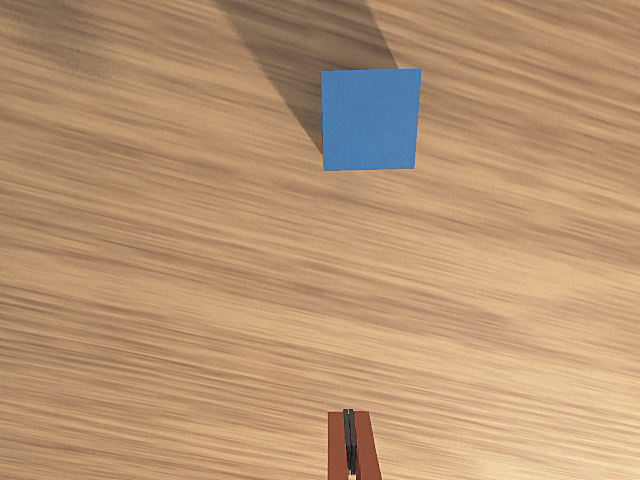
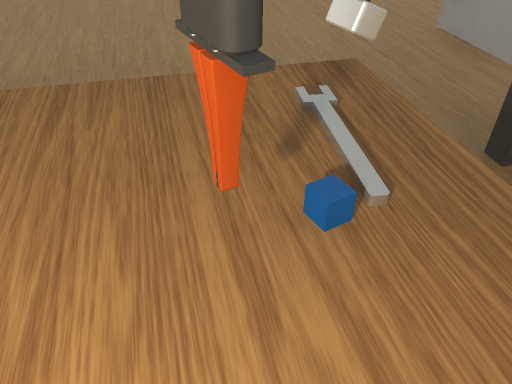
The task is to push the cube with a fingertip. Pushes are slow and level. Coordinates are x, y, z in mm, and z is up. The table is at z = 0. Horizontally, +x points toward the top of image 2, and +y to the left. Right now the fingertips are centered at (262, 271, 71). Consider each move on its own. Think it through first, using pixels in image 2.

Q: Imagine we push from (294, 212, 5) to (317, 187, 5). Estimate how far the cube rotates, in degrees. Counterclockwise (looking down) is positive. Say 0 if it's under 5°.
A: Center of mass: (329, 202)
Path: (291, 220) to (315, 206)
Looking along the push, its line passes 15 mm left of the center of mass.
Pushing on the left turns it clockwise.
Answer: -25

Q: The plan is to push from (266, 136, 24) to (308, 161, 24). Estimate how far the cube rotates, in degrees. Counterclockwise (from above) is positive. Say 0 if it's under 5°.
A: Center of mass: (329, 202)
Path: (381, 226) to (344, 196)
Looking along the push, its line passes 12 mm right of the center of mass.
Pushing on the right turns it counterclockwise.
Answer: 19

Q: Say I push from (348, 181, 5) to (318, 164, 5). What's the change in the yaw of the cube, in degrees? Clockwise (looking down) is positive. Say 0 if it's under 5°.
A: Center of mass: (329, 202)
Path: (317, 186) to (338, 204)
Looking along the push, its line passes 16 mm left of the center of mass.
Pushing on the left turns it clockwise.
Answer: 33

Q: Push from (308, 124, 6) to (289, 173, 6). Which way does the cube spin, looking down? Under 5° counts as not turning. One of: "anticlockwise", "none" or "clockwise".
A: Center of mass: (329, 202)
Path: (379, 211) to (332, 224)
Looking along the push, its line passes 18 mm left of the center of mass.
Pushing on the left turns it clockwise.
Answer: clockwise

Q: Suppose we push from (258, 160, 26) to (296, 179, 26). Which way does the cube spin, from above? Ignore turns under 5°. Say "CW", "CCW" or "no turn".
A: Center of mass: (329, 202)
Path: (356, 230) to (328, 202)
Looking along the push, its line passes 8 mm left of the center of mass.
Pushing on the left turns it clockwise.
Answer: CW

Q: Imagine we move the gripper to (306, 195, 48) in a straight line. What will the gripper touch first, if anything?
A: Path of the gripper's tip: (226, 184) to (311, 176)
Height above the table: 71 mm to 48 mm
Nothing is in the way.
Answer: Nothing
